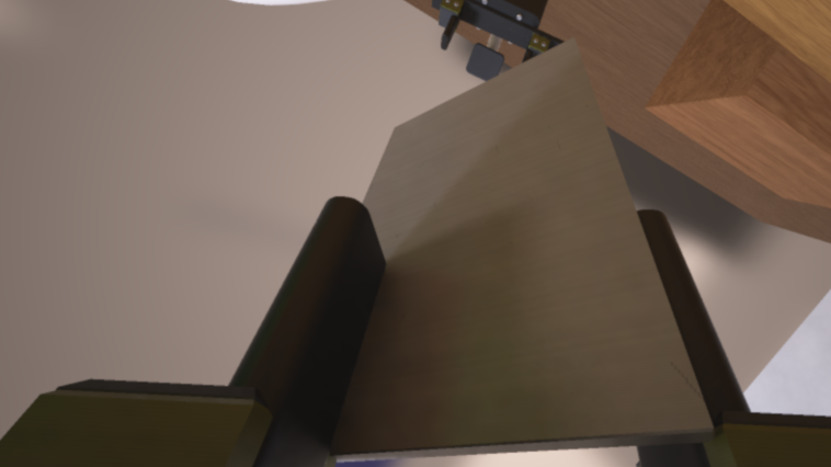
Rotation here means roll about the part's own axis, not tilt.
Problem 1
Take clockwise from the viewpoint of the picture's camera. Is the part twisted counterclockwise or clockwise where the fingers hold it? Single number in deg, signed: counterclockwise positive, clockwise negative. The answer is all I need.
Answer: +29

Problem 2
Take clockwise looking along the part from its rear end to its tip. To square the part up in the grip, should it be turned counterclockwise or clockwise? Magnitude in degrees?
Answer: Clockwise, 29°
